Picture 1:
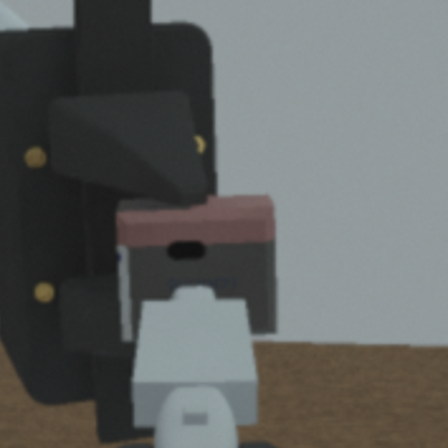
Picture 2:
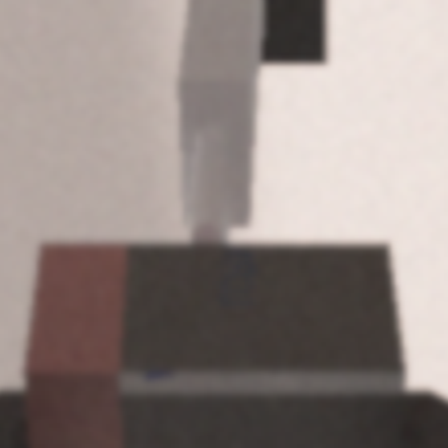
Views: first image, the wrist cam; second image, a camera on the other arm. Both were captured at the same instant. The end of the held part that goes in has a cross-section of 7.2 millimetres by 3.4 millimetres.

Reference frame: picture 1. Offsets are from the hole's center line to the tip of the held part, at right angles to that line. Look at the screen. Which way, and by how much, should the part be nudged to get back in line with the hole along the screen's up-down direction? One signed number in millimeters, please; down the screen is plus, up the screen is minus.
-4.5 mm
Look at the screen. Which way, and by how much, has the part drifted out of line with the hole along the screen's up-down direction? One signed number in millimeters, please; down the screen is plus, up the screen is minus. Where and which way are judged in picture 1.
+4.5 mm
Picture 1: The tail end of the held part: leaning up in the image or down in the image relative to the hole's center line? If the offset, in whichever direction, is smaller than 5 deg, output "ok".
ok
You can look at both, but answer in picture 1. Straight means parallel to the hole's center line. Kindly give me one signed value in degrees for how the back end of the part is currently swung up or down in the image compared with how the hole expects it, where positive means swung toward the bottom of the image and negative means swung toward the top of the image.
+3°
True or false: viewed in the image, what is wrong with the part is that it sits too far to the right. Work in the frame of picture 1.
True
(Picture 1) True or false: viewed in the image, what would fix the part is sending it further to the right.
False
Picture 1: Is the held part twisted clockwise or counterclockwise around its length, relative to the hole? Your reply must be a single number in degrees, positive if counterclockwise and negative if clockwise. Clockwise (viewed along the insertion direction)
-1
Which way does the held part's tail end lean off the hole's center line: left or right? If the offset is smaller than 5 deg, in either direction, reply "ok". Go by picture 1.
ok
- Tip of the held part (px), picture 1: (194, 293)
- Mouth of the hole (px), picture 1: (186, 250)
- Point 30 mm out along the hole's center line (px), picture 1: (187, 290)
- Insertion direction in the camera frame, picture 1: [0.00, -0.15, 0.99]
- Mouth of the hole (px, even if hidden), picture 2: (148, 357)
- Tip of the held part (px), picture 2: (206, 248)
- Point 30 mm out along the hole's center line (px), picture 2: (158, 140)
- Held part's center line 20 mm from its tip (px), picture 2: (218, 116)
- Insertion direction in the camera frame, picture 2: [0.00, 0.50, -0.87]
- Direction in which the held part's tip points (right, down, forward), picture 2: [-0.05, 0.51, -0.86]
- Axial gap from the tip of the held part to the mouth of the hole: 15.3 mm
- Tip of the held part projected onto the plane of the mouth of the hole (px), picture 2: (206, 368)
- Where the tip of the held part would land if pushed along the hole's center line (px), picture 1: (192, 273)
